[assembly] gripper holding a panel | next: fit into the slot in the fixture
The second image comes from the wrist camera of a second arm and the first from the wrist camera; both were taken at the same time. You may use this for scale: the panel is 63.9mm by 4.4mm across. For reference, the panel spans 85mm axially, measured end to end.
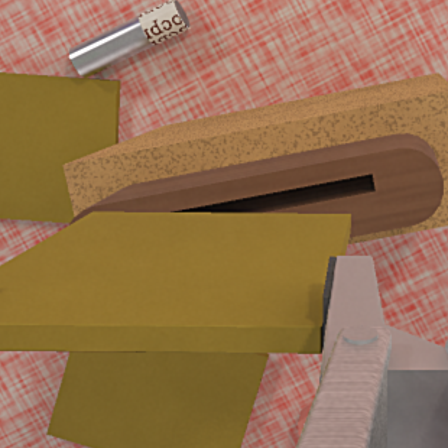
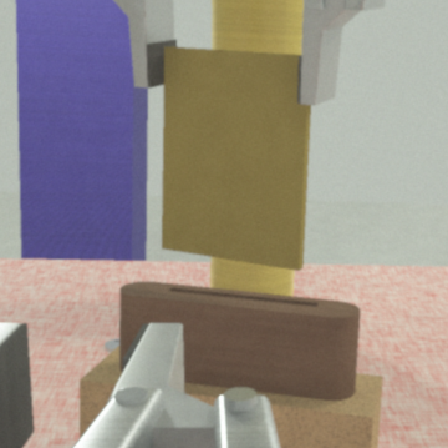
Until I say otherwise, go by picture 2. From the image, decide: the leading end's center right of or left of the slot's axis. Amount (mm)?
5.6 mm left
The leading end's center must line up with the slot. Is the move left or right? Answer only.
right
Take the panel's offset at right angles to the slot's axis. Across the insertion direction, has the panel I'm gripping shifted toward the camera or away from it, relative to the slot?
It has shifted away from the camera.
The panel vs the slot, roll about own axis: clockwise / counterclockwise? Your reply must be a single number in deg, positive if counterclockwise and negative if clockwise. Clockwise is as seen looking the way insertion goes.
-11
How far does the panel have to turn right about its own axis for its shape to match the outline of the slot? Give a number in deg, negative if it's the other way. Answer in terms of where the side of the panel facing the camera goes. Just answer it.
11
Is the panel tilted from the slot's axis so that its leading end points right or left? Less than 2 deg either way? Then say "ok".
ok
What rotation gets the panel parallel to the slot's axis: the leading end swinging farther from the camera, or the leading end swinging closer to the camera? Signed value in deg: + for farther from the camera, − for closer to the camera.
0
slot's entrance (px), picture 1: (255, 205)
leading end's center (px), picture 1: (221, 221)
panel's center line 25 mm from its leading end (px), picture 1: (199, 245)
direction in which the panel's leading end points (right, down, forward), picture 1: [0.00, -0.10, 1.00]
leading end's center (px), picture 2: (230, 258)
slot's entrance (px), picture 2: (242, 296)
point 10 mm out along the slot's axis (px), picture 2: (243, 273)
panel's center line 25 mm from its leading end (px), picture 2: (232, 199)
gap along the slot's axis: 16.1 mm
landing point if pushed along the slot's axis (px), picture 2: (229, 295)
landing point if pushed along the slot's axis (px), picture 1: (233, 208)
